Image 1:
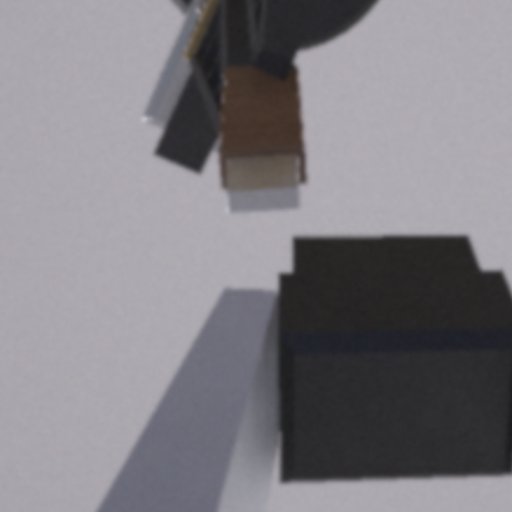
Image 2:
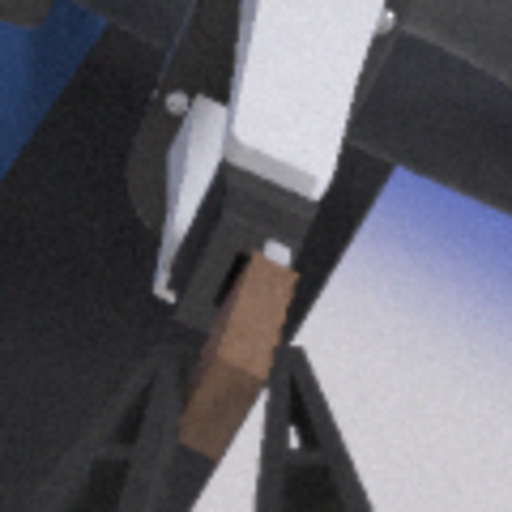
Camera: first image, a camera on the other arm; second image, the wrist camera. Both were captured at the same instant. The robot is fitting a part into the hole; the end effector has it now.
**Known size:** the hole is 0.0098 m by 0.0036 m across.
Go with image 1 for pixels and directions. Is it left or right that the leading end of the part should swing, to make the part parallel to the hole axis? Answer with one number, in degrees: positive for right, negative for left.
0
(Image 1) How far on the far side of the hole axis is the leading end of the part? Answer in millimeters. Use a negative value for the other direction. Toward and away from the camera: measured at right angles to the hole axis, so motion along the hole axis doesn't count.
-1.4
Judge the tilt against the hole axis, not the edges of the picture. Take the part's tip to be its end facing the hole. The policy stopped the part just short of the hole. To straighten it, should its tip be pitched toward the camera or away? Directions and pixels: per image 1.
Its tip should be pitched toward the camera.
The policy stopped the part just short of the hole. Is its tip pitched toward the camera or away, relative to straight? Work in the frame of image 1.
Its tip is pitched away from the camera.
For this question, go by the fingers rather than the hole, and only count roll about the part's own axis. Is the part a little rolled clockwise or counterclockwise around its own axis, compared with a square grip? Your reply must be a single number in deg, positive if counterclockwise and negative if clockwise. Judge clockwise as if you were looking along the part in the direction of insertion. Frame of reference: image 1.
-29
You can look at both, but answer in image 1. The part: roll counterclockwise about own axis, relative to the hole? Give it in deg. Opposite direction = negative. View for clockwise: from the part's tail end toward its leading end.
-3
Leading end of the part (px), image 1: (263, 200)
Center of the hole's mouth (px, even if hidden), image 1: (379, 287)
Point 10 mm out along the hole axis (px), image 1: (372, 248)
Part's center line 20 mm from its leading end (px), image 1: (262, 135)
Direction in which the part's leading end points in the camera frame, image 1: [0.11, 0.46, -0.88]
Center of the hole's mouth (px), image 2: (235, 283)
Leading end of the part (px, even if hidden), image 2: (263, 273)
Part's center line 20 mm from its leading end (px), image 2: (242, 333)
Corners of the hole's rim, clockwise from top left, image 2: (238, 250), (260, 260), (233, 315), (211, 305)
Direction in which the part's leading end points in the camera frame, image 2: [0.09, -0.38, 0.92]
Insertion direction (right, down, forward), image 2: [0.01, -0.43, 0.90]
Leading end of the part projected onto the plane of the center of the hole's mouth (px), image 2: (270, 207)
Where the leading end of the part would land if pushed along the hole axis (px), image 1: (260, 285)
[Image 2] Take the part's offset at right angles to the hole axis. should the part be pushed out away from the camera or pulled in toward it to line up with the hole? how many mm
pushed out away from the camera, 12.4 mm
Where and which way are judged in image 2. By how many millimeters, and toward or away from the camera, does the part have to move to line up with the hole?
12.4 mm away from the camera.
